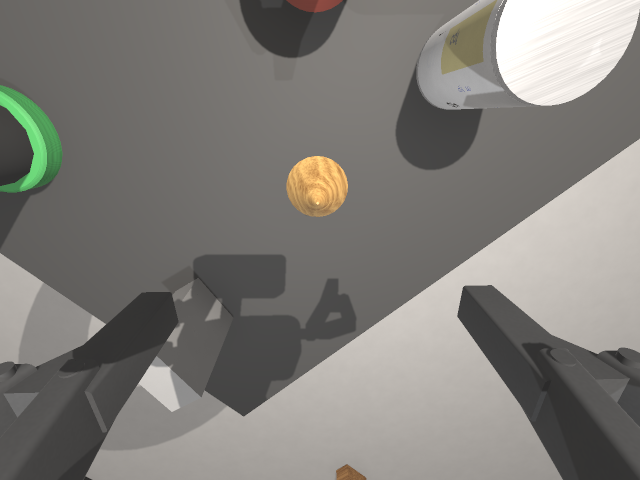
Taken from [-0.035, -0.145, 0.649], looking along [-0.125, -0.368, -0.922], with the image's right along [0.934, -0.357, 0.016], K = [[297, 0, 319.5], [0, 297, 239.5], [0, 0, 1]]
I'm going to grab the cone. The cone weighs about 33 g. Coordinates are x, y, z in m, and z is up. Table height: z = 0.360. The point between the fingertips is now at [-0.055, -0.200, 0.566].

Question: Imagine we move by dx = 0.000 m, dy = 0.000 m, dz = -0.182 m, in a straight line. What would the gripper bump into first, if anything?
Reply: Nothing

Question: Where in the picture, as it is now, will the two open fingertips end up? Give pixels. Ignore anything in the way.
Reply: [263, 186] and [368, 184]

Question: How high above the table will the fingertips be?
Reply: 0.024 m
